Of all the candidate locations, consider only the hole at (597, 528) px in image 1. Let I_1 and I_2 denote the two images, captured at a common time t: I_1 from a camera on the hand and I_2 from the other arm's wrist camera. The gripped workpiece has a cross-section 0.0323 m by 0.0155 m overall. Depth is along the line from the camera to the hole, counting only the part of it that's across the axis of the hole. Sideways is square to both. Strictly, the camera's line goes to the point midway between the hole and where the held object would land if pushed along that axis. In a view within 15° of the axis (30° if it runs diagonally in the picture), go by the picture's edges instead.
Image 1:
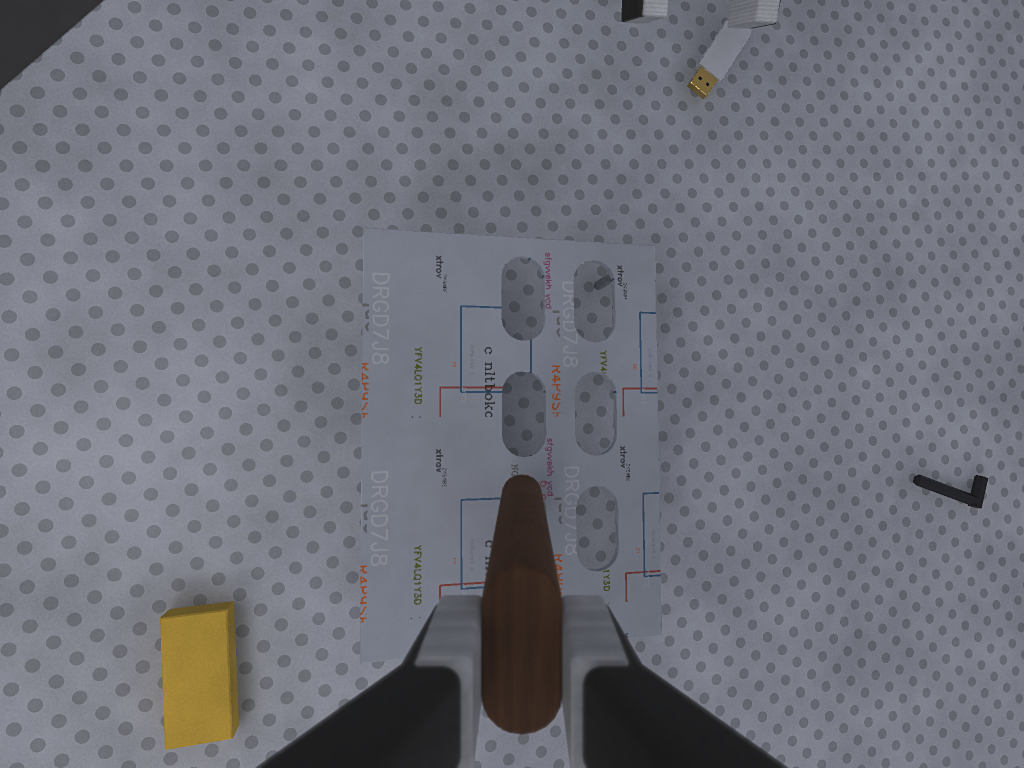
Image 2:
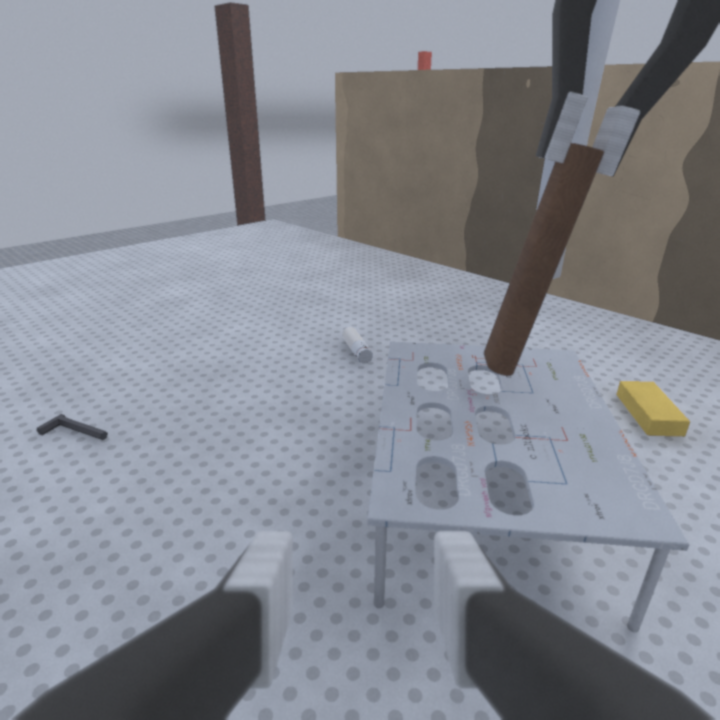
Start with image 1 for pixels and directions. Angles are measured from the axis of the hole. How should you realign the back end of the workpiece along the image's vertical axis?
Tilt it up
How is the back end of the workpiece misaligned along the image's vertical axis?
Tilted down
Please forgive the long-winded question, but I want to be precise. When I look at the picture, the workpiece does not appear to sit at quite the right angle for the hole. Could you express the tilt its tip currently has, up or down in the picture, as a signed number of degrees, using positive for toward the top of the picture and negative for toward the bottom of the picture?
+9°
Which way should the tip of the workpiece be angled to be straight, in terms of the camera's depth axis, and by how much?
Toward the camera, 10°
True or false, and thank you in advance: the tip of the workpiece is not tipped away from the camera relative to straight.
False
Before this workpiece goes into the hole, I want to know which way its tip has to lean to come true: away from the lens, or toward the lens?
Toward the lens
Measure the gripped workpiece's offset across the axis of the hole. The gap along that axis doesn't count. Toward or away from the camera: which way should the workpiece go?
Away from the camera
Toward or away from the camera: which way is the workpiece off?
Toward the camera
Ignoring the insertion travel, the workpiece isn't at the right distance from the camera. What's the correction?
Move it farther from the camera.
